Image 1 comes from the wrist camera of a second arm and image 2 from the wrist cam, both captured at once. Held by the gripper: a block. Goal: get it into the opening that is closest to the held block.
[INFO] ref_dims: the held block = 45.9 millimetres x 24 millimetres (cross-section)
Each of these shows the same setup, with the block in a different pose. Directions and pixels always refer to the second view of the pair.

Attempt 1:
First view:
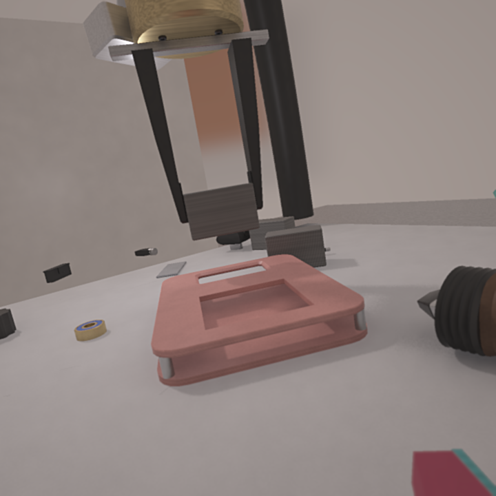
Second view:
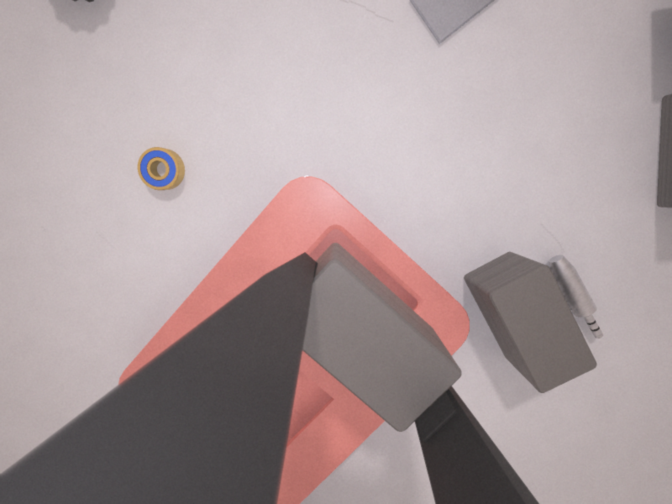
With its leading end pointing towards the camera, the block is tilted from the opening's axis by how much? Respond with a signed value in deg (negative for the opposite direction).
0

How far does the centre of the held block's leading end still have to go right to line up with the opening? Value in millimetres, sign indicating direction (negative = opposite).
0.0

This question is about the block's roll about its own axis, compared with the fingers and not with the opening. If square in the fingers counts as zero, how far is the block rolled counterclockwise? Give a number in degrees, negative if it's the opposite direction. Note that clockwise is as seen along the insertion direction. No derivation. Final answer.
0

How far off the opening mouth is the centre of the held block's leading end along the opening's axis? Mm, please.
28.4 mm

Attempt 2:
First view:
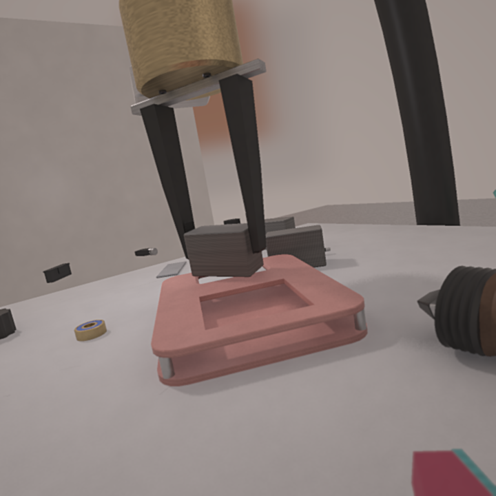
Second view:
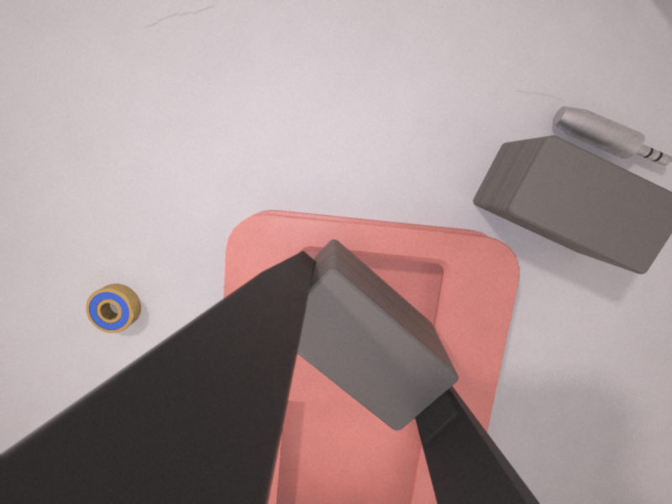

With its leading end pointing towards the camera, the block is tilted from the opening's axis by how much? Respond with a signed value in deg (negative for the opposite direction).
4

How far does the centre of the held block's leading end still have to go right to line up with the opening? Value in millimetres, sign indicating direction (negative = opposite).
3.9

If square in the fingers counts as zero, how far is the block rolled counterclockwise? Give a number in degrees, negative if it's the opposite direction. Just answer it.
0

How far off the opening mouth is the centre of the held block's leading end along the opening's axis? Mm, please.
2.1 mm

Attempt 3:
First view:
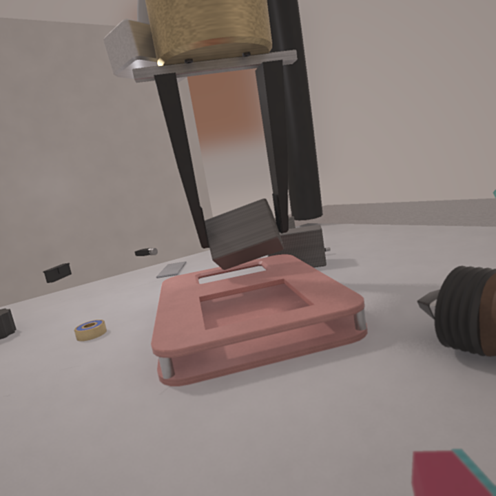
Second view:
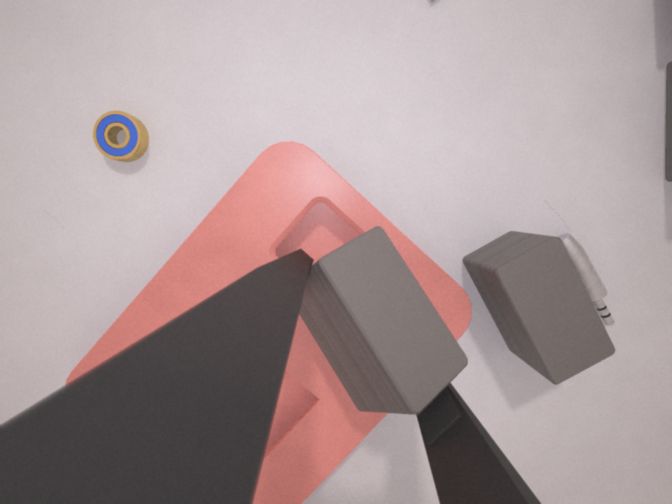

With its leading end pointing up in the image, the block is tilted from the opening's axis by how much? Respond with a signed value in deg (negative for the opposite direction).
-26

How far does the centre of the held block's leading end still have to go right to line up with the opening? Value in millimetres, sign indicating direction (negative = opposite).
-0.2

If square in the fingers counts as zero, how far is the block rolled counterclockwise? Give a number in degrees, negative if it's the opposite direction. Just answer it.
-19

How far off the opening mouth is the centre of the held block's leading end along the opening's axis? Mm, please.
12.3 mm

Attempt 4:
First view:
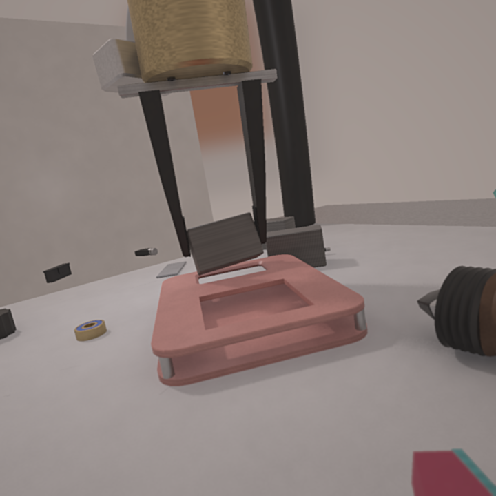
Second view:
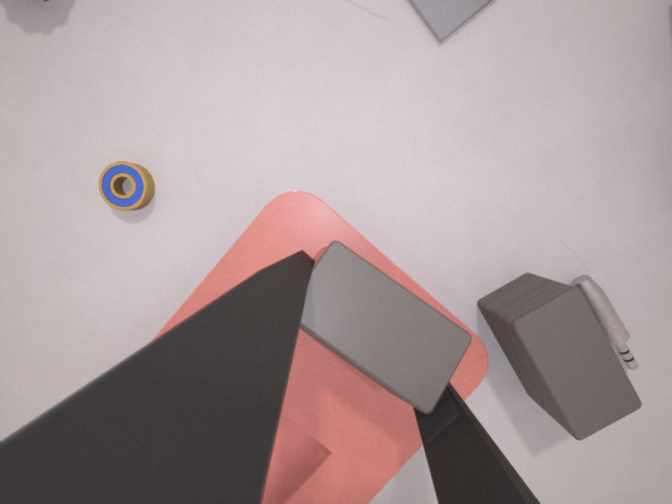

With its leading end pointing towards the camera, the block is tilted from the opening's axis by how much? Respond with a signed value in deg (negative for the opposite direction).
-15

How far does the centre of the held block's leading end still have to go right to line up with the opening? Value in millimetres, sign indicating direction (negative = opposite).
0.0

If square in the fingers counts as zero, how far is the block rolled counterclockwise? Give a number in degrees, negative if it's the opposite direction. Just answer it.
5

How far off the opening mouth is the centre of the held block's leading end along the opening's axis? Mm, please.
5.2 mm

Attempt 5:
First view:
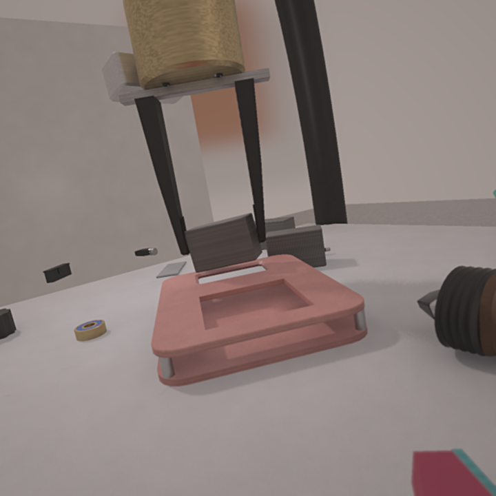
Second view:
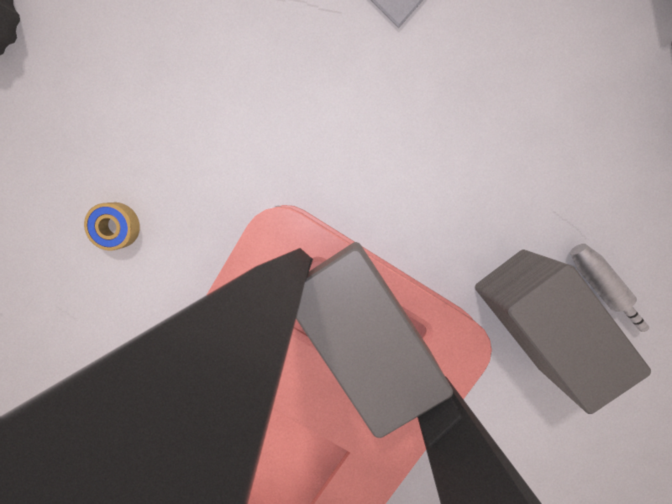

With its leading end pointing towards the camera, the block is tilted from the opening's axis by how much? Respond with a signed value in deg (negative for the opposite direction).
-6

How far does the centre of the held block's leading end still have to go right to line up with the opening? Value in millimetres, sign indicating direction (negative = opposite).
-4.4

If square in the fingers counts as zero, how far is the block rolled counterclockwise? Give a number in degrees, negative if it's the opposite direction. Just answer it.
-14

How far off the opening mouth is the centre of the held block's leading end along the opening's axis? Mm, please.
5.3 mm
